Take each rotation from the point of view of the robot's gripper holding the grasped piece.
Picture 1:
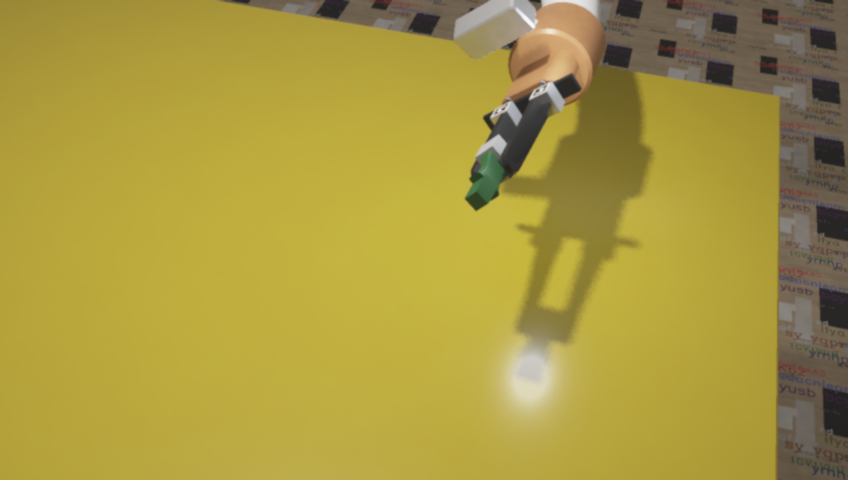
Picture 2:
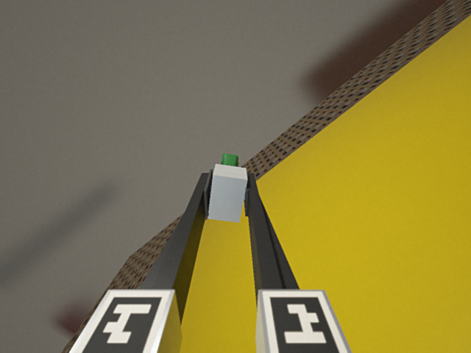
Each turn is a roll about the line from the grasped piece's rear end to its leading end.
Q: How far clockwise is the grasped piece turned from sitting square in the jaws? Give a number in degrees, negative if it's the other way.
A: 9
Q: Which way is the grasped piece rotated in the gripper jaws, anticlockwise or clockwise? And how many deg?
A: Clockwise, 9°
